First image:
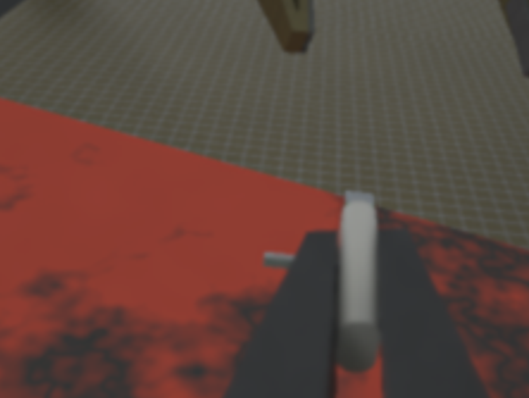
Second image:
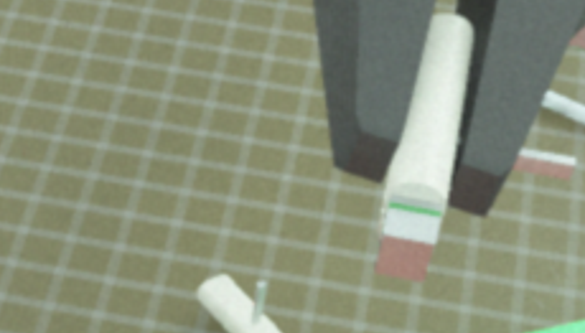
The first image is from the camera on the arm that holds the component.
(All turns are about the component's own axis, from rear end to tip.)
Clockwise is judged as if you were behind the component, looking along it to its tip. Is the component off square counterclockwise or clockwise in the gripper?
Clockwise
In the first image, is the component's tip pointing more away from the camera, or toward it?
Away
